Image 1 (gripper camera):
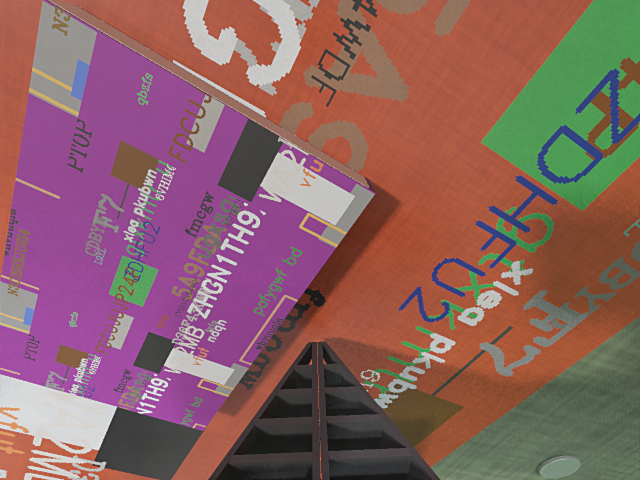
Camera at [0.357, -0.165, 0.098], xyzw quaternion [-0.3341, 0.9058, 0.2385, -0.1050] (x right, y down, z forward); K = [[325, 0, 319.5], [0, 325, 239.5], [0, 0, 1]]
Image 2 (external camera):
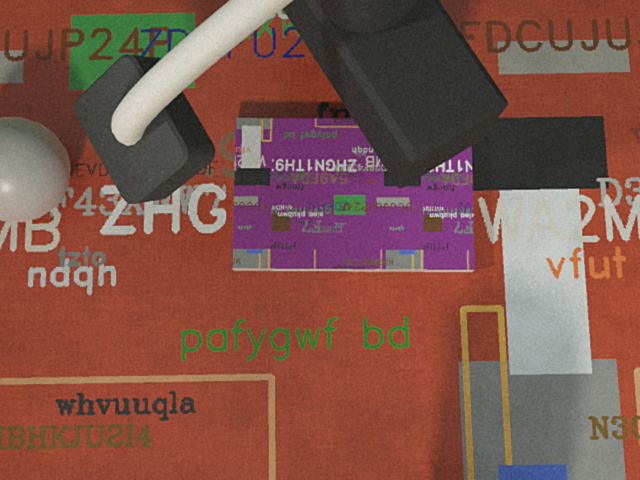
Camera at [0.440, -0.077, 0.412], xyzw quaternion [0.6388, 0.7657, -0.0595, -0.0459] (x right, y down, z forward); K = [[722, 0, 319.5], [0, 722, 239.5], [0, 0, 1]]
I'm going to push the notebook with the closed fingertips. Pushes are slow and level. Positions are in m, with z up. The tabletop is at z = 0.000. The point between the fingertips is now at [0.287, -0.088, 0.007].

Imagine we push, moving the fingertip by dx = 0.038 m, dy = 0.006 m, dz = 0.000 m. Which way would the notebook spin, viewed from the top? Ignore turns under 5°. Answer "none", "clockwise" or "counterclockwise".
none
